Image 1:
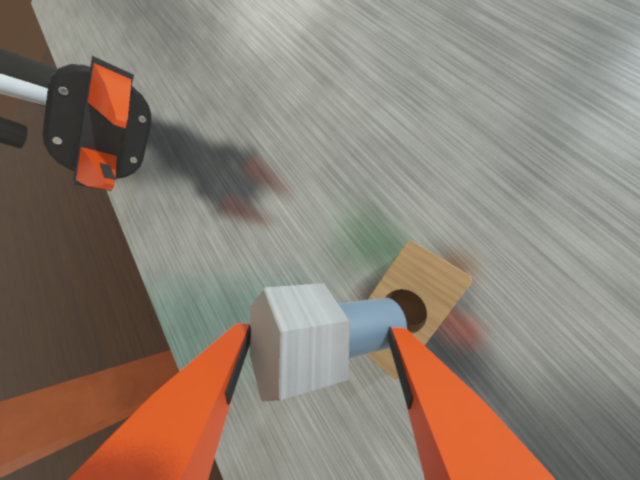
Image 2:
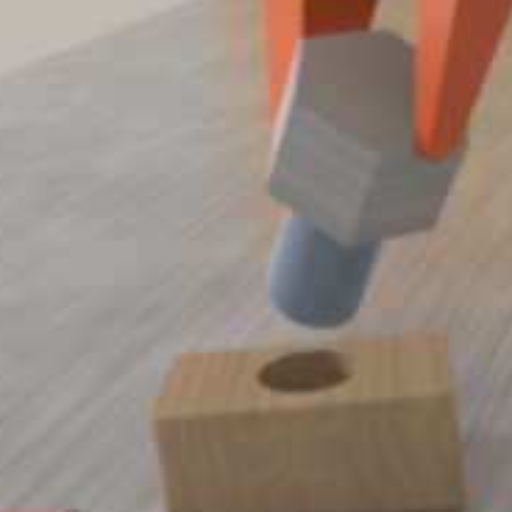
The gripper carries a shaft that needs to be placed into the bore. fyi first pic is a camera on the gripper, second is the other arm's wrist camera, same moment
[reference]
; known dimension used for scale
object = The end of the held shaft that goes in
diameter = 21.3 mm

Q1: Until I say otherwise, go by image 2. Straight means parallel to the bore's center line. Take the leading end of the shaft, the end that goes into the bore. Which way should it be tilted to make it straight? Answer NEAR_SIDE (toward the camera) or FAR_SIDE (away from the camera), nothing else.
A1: NEAR_SIDE

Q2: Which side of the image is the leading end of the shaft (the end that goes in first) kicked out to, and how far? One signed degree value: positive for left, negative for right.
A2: 18°

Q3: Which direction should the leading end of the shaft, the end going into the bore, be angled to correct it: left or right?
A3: right

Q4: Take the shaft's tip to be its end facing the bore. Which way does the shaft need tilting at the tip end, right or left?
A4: Right

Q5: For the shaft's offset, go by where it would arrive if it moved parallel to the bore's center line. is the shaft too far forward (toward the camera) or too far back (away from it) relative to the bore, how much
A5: too far forward, 2.4 mm

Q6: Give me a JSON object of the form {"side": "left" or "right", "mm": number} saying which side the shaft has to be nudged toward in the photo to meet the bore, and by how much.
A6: {"side": "left", "mm": 3.5}

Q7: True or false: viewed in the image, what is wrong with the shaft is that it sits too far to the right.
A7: True

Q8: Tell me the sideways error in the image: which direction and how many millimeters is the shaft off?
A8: Right, 3.5 mm
